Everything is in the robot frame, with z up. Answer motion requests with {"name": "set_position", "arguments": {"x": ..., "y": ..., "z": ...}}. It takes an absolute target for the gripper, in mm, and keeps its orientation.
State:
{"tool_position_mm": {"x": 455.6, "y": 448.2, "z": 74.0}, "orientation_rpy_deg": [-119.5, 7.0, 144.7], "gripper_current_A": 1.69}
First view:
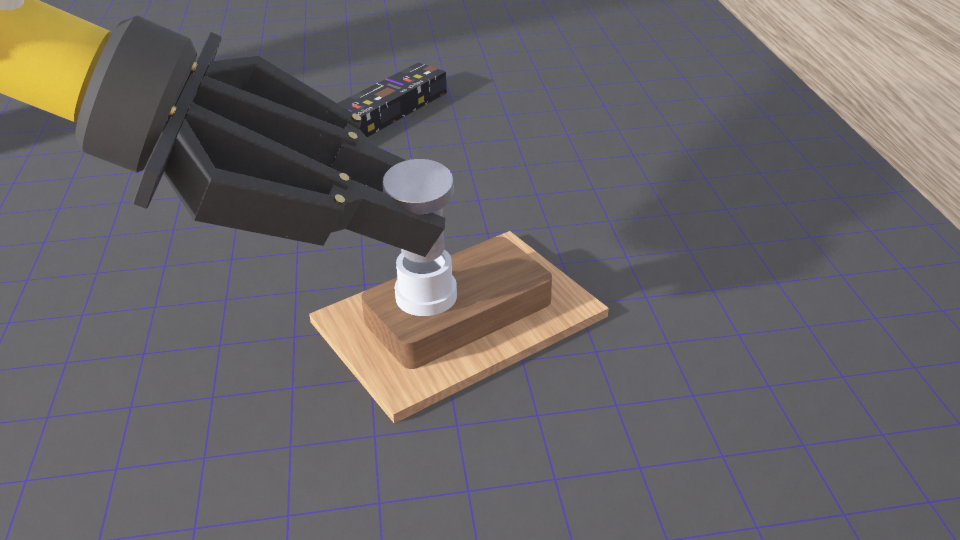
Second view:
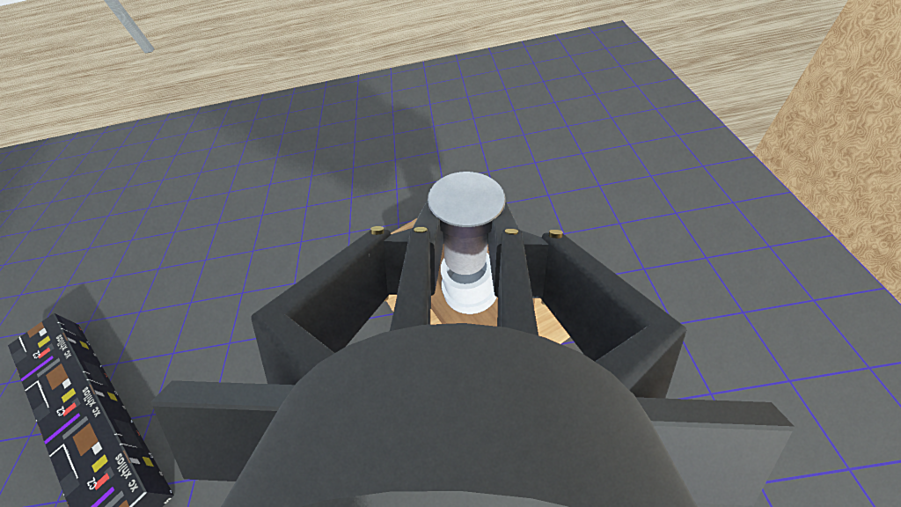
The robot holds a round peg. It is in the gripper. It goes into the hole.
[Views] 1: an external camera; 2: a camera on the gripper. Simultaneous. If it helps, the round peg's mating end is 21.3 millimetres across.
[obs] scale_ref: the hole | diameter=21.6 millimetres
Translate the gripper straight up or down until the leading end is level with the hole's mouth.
{"name": "set_position", "arguments": {"x": 455.6, "y": 448.2, "z": 67.4}}
